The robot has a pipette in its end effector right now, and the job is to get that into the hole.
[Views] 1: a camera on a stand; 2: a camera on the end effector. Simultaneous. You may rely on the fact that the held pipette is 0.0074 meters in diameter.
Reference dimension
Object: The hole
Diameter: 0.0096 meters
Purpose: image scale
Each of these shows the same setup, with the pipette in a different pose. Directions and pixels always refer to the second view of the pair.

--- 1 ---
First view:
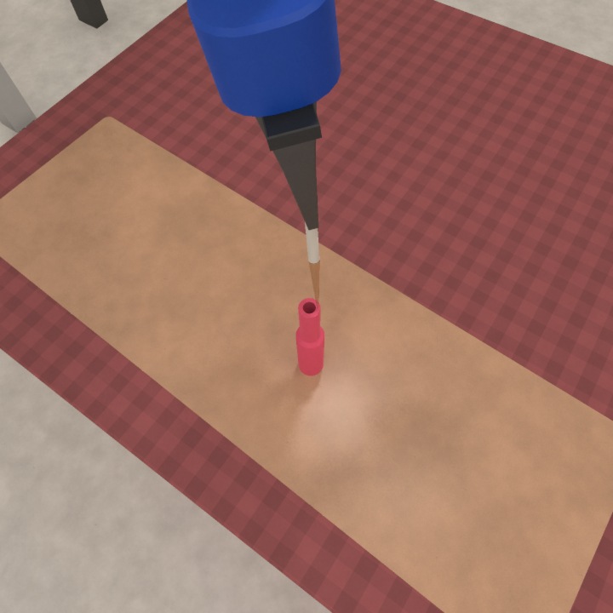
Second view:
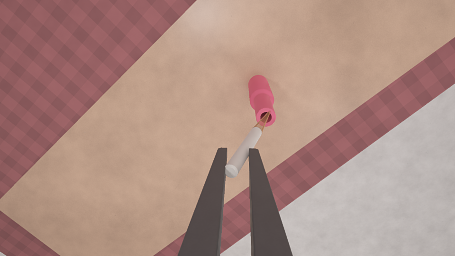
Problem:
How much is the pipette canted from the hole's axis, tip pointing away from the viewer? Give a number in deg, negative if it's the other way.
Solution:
5

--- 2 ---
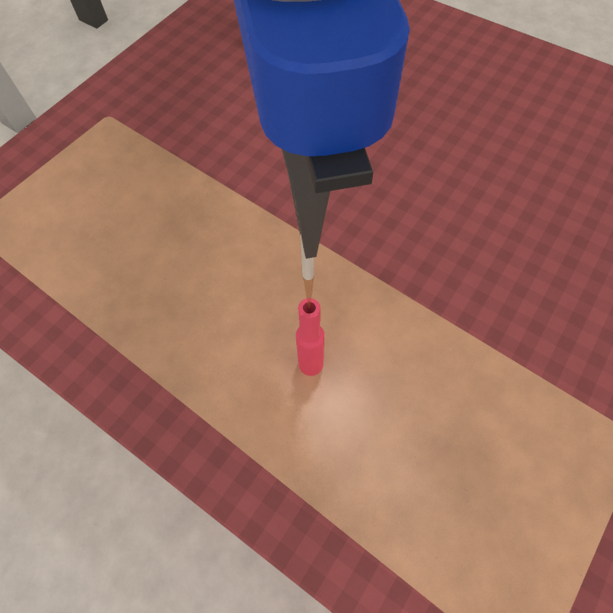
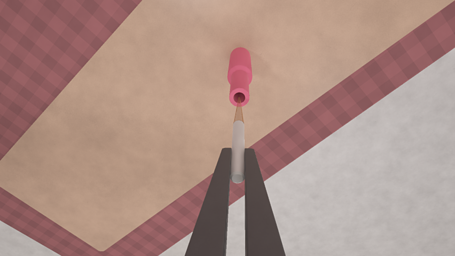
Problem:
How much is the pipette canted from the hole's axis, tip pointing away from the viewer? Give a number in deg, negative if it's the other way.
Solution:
0

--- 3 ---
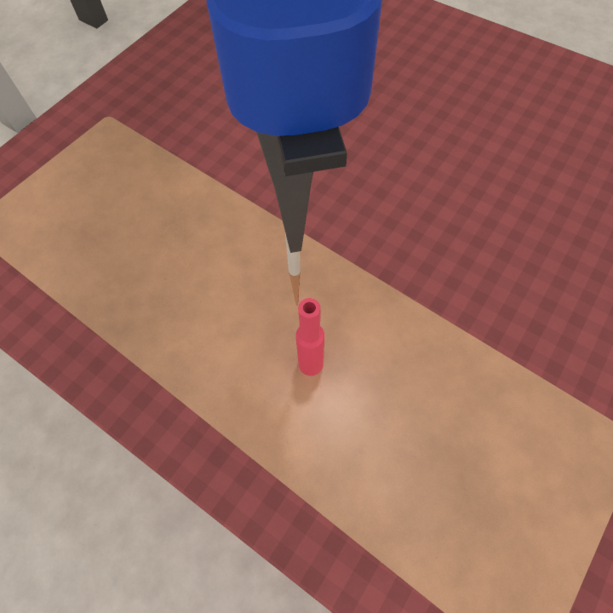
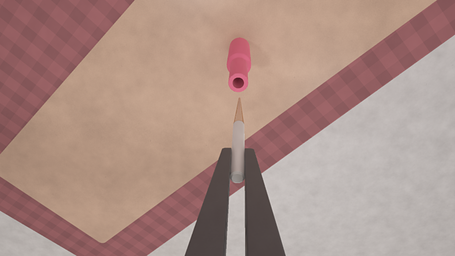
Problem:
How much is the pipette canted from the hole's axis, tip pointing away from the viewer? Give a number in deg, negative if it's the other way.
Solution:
0

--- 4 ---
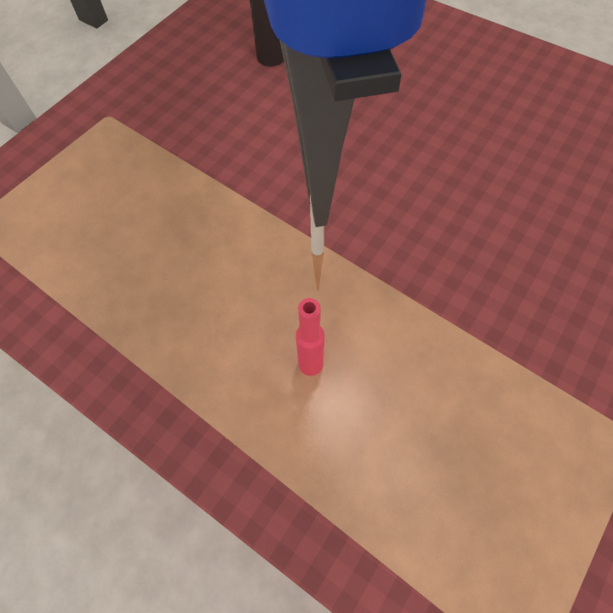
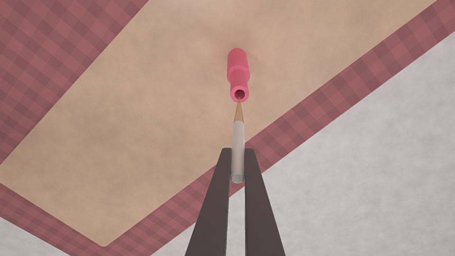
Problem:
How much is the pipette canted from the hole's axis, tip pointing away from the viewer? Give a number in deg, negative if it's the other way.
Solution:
0

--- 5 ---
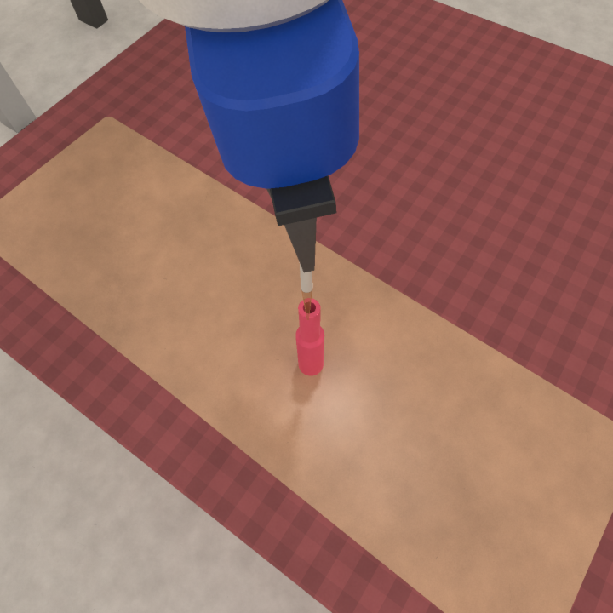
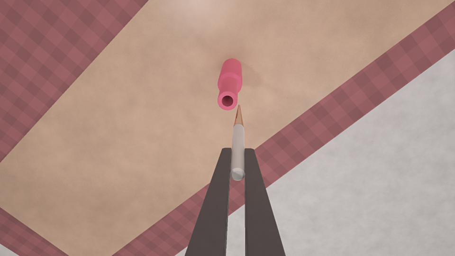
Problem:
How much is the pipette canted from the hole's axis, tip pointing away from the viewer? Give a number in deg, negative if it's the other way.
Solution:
0
